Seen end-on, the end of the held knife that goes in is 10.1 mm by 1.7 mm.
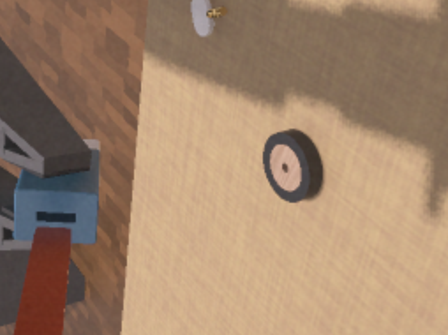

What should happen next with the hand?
It's lined up and straight, so guide it straight in.
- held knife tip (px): (54, 228)
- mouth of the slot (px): (55, 217)
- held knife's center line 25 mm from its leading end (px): (48, 264)
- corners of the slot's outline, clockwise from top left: (36, 211), (75, 213), (75, 223), (35, 221)
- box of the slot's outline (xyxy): [35, 211, 75, 223]
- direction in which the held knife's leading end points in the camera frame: [0.07, -0.32, 0.95]
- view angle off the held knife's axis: 21°
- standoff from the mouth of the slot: 9.0 mm
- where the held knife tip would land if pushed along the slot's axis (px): (55, 217)
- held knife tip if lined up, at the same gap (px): (54, 228)
